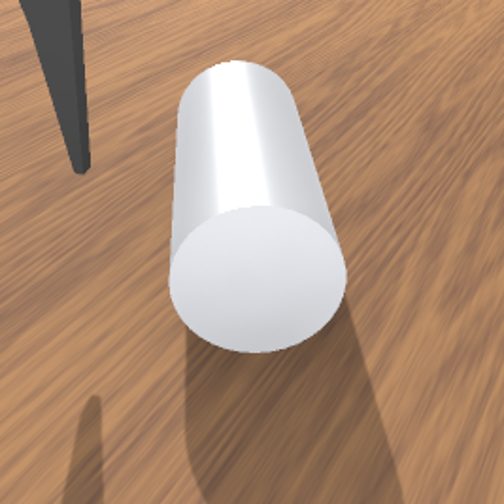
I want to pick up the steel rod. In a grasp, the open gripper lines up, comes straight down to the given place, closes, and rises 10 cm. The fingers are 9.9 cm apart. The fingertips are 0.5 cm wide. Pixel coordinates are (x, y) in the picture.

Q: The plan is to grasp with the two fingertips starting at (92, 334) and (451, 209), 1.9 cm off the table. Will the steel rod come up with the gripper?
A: No.
